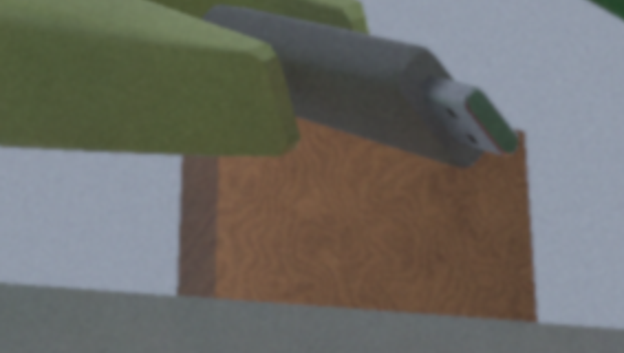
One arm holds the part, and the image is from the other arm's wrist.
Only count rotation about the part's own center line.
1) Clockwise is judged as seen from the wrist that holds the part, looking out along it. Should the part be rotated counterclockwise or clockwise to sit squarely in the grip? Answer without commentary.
counterclockwise
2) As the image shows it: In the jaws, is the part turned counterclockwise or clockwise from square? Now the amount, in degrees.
25° counterclockwise
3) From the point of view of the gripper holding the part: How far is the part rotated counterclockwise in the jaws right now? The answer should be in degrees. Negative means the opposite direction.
-25
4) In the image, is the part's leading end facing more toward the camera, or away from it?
toward
